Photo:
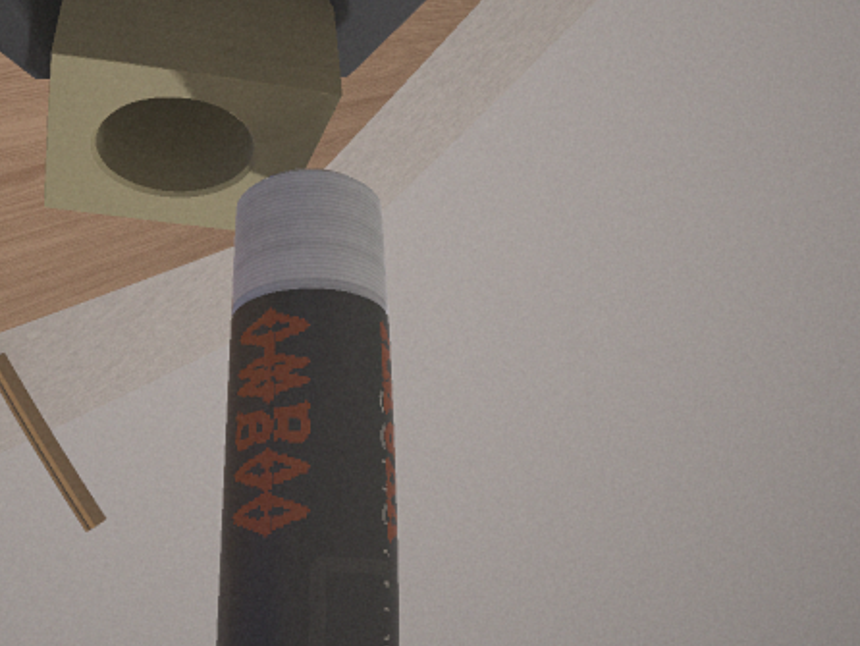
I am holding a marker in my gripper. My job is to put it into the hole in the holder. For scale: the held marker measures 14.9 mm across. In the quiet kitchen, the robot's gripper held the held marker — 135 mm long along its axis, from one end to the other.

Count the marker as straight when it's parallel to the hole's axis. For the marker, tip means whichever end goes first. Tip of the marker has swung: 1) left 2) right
2
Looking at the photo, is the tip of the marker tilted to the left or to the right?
To the right.
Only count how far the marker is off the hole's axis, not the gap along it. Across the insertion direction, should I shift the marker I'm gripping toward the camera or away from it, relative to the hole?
I should shift it toward the camera.
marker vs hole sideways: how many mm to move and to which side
14.0 mm, left
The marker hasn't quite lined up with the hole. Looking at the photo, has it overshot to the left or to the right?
It has overshot to the right.
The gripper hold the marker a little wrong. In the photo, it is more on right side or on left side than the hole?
Right side
